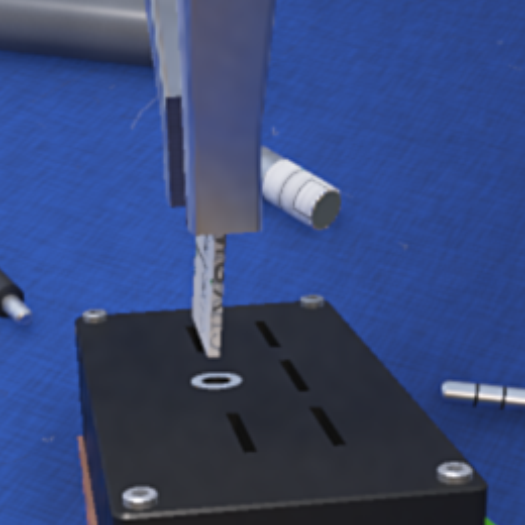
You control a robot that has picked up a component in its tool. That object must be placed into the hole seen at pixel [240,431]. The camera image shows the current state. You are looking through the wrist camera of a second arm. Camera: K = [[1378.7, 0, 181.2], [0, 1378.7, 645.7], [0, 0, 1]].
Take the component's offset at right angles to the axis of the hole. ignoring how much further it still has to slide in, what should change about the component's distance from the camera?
make it closer
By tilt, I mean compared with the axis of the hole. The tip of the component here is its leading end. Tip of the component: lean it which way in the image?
Right
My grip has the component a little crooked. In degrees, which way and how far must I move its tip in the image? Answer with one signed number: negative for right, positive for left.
-5°
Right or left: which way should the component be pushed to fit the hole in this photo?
It should be pushed to the right.
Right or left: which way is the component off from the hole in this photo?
It's off to the left.
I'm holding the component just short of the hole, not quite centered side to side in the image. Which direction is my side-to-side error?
Leftward.
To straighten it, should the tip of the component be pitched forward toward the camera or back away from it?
The tip should be pitched forward toward the camera.
